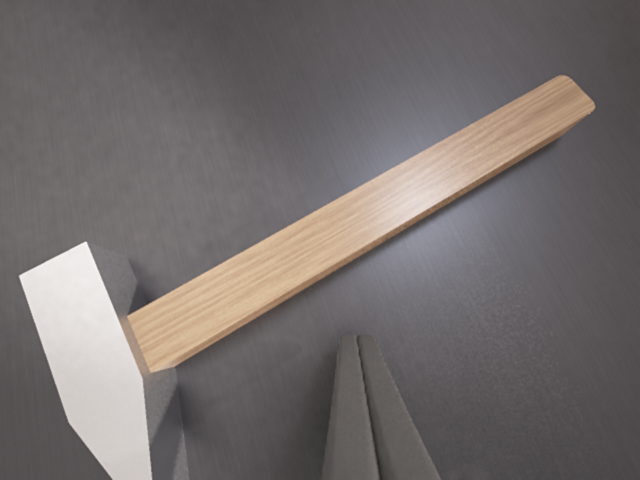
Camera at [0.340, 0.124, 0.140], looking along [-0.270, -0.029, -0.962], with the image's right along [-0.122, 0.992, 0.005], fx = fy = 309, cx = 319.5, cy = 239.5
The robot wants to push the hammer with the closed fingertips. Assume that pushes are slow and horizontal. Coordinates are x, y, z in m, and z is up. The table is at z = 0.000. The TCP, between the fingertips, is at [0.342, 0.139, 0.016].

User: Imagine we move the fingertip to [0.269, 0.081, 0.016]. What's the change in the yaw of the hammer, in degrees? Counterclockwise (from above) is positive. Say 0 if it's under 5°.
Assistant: 44

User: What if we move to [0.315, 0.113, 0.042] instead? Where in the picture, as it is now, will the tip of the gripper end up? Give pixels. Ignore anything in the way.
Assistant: [293, 242]
